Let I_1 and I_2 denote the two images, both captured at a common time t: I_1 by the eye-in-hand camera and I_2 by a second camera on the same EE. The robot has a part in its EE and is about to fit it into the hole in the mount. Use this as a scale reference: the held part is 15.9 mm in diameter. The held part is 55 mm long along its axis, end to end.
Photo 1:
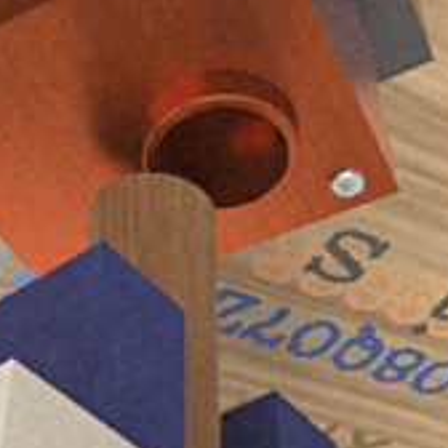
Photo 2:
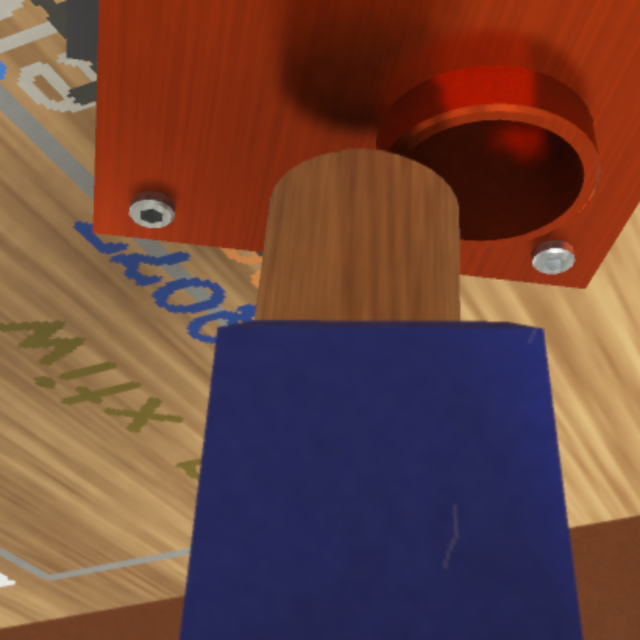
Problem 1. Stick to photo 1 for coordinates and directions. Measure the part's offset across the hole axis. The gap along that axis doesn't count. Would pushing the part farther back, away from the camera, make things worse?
Yes
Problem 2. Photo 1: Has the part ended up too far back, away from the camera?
Yes
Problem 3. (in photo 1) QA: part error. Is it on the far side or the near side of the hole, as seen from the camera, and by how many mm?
Far side, 6 mm
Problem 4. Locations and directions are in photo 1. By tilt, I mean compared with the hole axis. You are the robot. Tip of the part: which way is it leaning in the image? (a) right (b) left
a
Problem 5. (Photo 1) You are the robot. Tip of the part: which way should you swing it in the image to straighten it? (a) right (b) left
b
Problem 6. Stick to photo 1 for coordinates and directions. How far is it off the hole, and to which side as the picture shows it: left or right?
9 mm to the left
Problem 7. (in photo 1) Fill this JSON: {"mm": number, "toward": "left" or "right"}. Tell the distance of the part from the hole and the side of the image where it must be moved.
{"mm": 9, "toward": "right"}
